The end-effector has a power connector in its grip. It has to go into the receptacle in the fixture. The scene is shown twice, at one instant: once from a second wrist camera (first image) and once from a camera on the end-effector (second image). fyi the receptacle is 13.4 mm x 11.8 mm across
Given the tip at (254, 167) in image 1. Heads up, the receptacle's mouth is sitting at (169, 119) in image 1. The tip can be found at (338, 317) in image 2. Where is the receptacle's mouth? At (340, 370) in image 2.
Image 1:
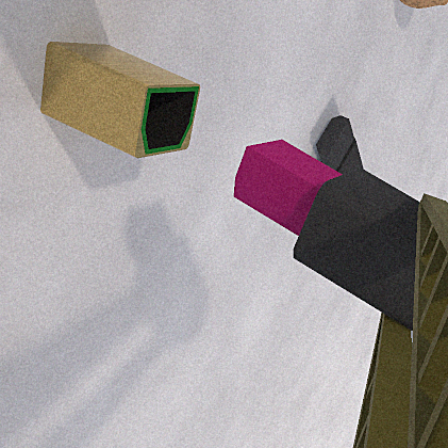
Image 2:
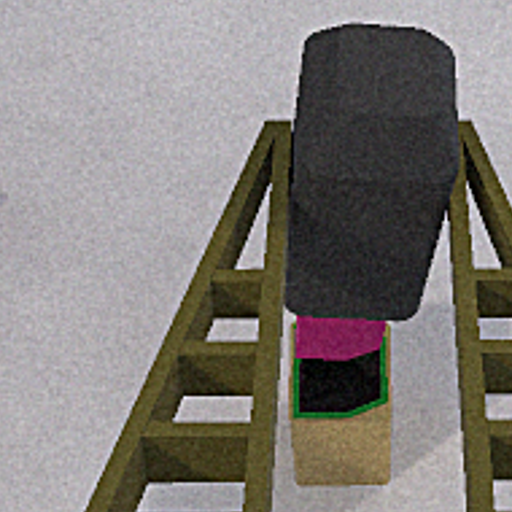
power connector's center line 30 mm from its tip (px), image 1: (387, 246)
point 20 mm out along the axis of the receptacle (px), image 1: (251, 157)
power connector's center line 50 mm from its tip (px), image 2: (383, 85)
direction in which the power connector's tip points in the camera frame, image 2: [-0.14, 0.56, 0.82]
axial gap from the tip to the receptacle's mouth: 23.3 mm
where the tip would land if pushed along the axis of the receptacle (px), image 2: (341, 395)
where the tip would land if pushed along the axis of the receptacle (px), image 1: (155, 122)

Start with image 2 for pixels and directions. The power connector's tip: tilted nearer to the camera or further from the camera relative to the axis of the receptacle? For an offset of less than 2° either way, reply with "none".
none

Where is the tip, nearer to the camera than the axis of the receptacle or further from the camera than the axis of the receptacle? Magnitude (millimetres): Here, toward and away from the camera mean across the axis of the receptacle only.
nearer, 4.1 mm

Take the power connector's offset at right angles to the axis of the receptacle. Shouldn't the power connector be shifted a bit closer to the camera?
No

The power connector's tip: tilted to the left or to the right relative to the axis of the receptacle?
left

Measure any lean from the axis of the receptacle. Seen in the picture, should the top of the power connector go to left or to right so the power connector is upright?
left

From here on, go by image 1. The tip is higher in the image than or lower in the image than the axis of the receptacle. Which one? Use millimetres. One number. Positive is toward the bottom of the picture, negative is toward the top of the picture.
1.5

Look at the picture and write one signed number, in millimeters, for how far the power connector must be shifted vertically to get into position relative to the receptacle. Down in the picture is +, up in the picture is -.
-1.5 mm
